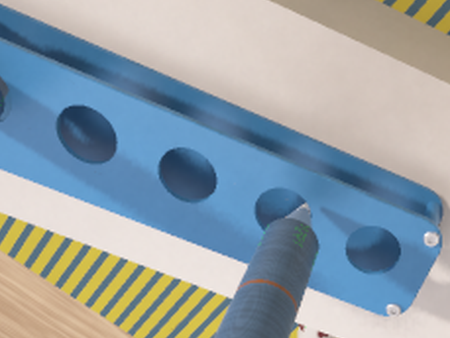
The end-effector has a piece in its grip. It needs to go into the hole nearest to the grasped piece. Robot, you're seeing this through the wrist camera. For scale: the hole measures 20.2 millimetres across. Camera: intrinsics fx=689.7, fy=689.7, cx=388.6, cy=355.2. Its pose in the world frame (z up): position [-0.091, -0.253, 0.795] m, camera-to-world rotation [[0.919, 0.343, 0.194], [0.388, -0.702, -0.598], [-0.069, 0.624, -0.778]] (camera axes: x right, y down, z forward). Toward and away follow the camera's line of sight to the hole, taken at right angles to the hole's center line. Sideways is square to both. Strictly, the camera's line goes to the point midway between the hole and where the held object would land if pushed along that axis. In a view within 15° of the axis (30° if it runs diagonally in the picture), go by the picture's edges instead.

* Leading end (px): (306,205)
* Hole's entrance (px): (282,214)
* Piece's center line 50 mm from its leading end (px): (273,285)
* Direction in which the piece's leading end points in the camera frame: [0.09, -0.62, 0.78]
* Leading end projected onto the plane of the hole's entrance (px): (308,200)
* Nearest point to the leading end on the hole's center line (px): (280,220)
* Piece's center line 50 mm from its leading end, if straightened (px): (277,285)
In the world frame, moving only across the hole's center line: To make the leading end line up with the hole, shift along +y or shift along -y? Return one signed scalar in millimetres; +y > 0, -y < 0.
-9
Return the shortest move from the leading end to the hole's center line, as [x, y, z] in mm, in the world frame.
[-6.5, -8.9, 0.0]
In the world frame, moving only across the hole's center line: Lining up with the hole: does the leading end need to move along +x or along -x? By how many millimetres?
-x, 6 mm
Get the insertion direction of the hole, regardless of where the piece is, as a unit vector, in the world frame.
[0.00, 0.00, -1.00]
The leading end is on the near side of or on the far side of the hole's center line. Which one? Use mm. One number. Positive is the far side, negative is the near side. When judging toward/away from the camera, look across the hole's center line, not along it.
-9
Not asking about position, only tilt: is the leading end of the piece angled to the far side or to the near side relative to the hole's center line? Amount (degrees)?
Near side, 0.6°
